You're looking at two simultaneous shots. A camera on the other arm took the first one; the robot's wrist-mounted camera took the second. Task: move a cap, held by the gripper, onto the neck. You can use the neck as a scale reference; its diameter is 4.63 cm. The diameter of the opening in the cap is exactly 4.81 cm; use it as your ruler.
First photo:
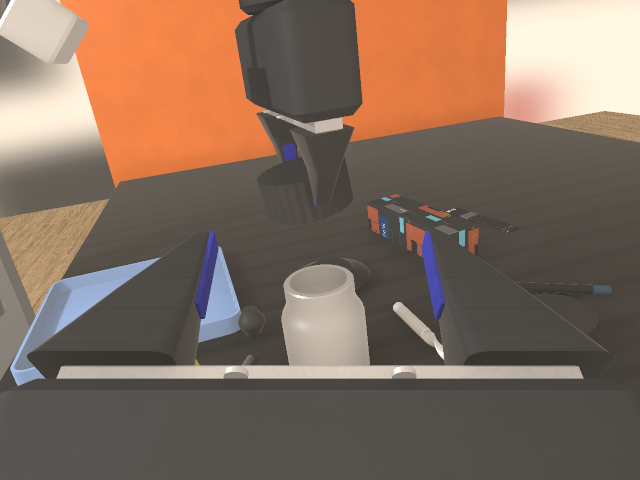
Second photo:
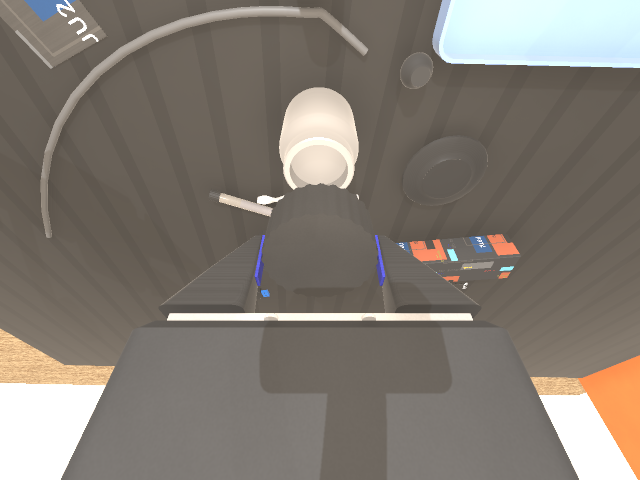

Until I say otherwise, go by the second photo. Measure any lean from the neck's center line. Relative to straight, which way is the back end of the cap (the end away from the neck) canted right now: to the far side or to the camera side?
Camera side
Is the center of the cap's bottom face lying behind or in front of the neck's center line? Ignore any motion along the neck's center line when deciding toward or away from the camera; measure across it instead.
Behind
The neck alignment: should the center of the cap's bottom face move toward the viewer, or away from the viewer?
Toward
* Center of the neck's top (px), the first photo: (318, 279)
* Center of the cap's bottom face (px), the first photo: (310, 205)
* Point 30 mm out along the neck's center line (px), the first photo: (312, 237)
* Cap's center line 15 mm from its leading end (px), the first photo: (304, 183)
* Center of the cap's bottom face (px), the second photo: (320, 228)
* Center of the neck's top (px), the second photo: (318, 171)
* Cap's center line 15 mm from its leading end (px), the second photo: (320, 247)
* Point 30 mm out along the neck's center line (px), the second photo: (318, 201)
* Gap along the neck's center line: 50.5 mm
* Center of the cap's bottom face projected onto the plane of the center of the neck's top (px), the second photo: (320, 174)
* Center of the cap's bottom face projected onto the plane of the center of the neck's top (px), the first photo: (320, 278)
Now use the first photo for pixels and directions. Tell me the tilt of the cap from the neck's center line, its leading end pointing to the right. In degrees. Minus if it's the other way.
6
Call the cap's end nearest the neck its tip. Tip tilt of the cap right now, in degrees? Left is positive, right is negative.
-6°
